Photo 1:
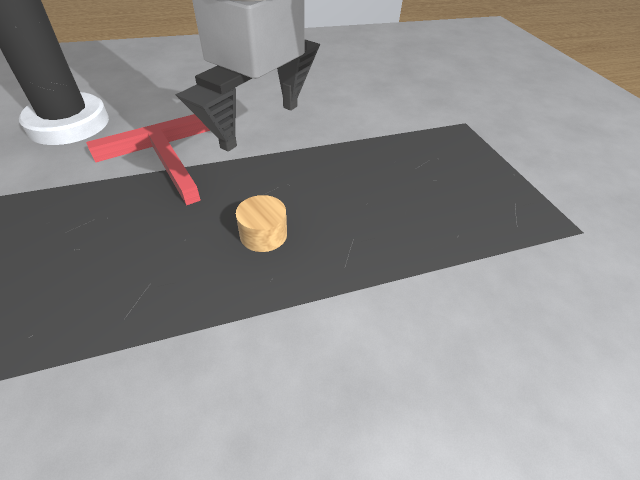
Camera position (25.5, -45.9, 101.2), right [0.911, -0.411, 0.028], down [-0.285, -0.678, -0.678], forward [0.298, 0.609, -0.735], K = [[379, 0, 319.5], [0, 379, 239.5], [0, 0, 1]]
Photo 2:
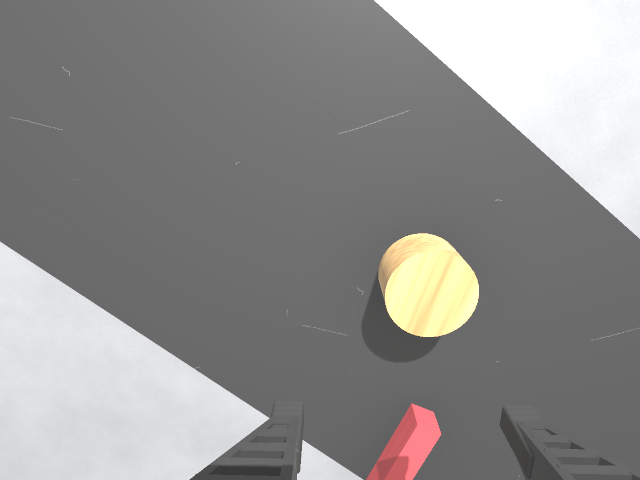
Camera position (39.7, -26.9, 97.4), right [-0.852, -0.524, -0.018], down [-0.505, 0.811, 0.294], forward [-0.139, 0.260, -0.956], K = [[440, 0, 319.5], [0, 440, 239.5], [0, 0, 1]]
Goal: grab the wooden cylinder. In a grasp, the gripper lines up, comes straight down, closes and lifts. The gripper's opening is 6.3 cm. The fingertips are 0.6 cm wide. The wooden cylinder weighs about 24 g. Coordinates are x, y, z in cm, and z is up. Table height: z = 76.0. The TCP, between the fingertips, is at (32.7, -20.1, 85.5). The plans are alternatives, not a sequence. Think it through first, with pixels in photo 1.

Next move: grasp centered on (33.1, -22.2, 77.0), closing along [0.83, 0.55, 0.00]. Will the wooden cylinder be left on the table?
Open fingertips: (260, 241) and (301, 201)
Their height above the table: 1.0 cm
Way in: a finger hits the wooden cylinder at (261, 228).
Answer: Yes

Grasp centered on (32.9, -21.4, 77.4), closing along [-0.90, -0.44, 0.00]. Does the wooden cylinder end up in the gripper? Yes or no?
Open fingertips: (250, 231) and (298, 195)
Their height above the table: 1.4 cm
Way in: a finger hits the wooden cylinder at (250, 221).
Answer: No

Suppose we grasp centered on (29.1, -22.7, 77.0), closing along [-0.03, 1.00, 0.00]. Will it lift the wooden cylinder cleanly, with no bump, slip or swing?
Open fingertips: (229, 213) and (251, 261)
Their height above the table: 1.0 cm
Way in: clear.
The fingers overlap it by 1.8 cm from their tips.
They only catch its edge, so the first finger pushes it aside.
Answer: No

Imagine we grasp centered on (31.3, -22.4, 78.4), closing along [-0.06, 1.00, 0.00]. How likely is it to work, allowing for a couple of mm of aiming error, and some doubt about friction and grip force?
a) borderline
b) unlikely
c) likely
Open fingertips: (249, 193) and (276, 239)
Their height above the table: 2.4 cm
Way in: clear.
The fingers overlap it by 0.4 cm from their tips.
Width at the pads: 4.2 cm
Once gripped, the pads press on it head-on.
Weight: about 24 g
Center of mass: (262, 223), 0.0 cm horizontally from the middle of where it's gripped
The pads can hold that.
Answer: c

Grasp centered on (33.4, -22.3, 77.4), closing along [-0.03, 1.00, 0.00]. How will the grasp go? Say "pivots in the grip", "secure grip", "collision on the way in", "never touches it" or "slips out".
Open fingertips: (272, 195) and (298, 240)
Their height above the table: 1.4 cm
Way in: clear.
The fingers overlap it by 1.5 cm from their tips.
They meet a corner or a slope.
That's too steep for friction to hold.
Answer: slips out
